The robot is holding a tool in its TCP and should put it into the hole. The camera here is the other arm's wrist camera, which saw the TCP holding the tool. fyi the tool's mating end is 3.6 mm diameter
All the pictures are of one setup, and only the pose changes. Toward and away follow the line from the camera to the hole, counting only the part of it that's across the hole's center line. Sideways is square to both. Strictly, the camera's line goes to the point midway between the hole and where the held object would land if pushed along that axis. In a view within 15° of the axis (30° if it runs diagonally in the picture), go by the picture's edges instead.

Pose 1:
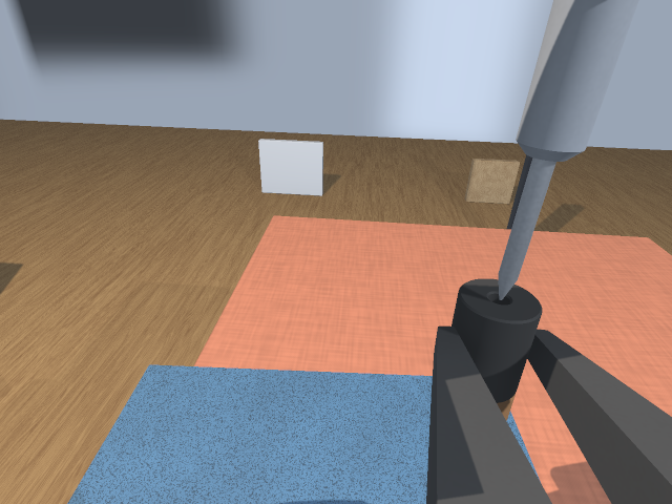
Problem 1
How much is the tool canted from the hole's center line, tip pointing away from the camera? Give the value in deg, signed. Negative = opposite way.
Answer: 1
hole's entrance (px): x=499, y=297
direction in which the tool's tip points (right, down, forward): [-0.06, 0.88, 0.48]

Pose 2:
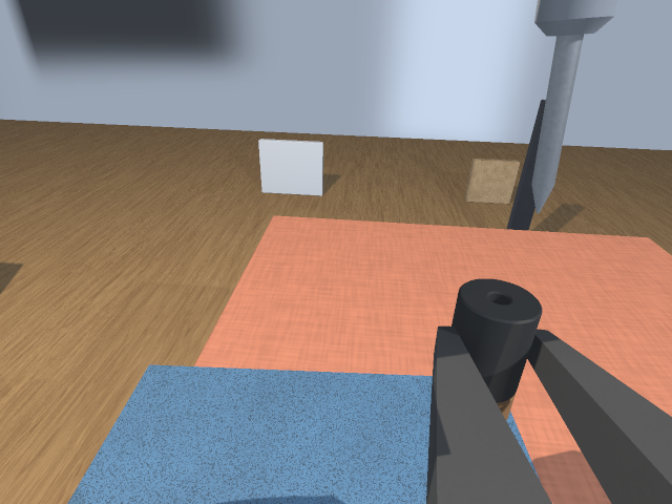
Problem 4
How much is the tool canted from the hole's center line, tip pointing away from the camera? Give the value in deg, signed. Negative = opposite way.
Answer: 3
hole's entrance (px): x=499, y=297
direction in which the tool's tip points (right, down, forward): [0.07, 0.88, 0.46]

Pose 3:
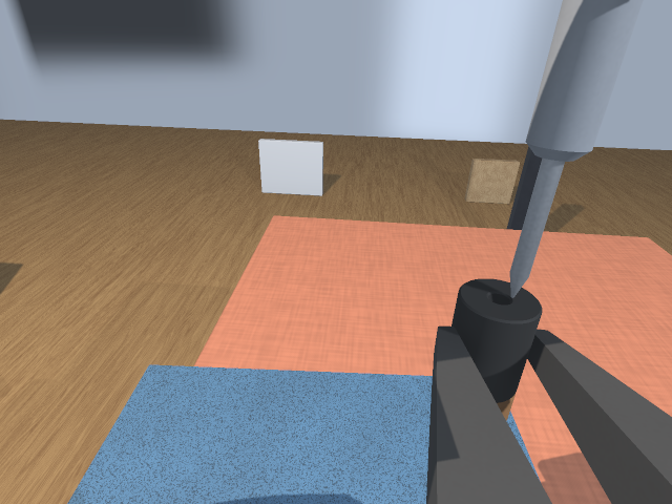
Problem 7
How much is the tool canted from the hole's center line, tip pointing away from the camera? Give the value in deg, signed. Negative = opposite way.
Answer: -1
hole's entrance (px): x=499, y=297
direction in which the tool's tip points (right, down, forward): [-0.06, 0.89, 0.44]

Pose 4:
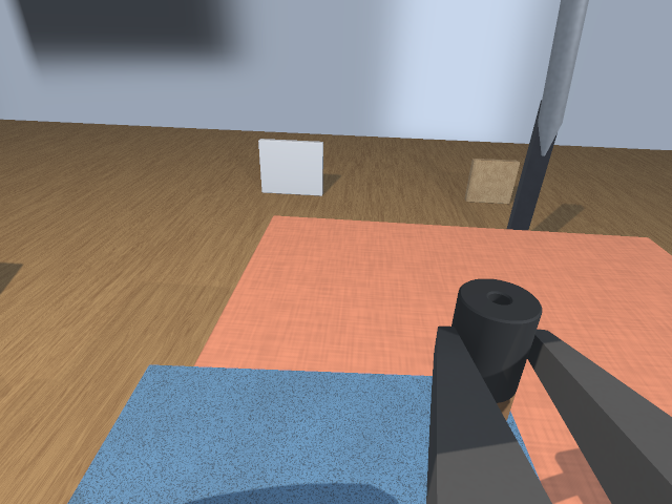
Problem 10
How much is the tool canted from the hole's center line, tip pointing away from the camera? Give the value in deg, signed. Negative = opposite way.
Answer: 2
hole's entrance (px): x=499, y=297
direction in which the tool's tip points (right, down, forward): [0.04, 0.89, 0.46]

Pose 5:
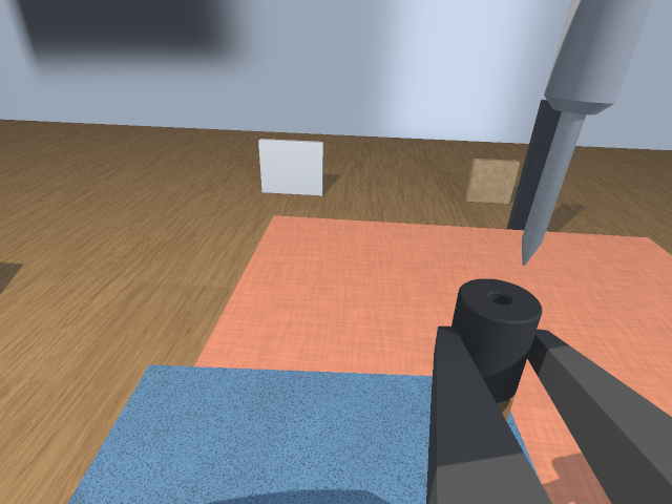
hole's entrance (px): x=499, y=297
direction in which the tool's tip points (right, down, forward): [-0.07, 0.89, 0.46]

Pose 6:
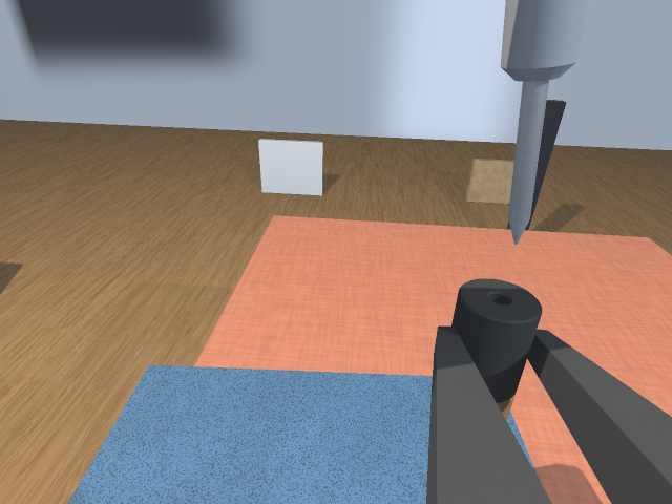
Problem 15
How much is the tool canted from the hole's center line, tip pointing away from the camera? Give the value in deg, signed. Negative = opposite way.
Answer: 7
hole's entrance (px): x=499, y=297
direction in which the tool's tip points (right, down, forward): [0.12, 0.86, 0.50]

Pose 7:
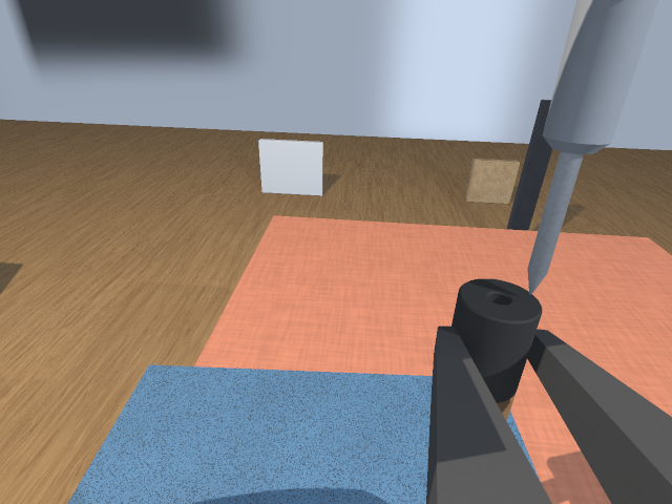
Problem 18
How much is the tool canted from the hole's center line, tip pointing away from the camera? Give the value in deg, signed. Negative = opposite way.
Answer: -1
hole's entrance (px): x=499, y=297
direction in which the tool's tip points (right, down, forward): [-0.03, 0.90, 0.44]

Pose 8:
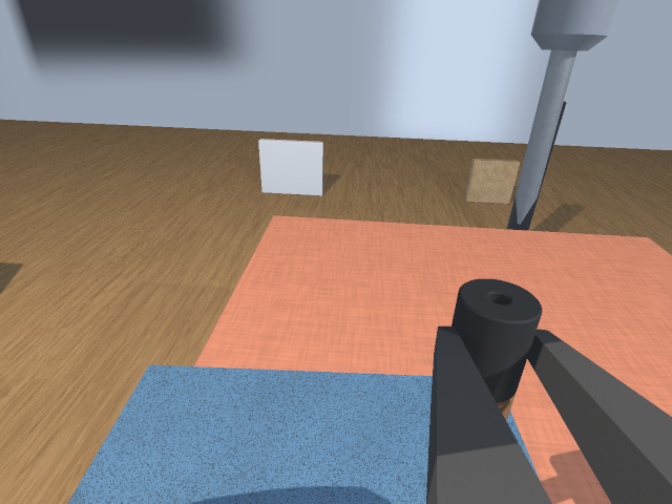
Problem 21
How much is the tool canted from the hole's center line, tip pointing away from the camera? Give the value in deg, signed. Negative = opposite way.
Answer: 0
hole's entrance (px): x=499, y=297
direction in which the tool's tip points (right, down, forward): [-0.03, 0.89, 0.46]
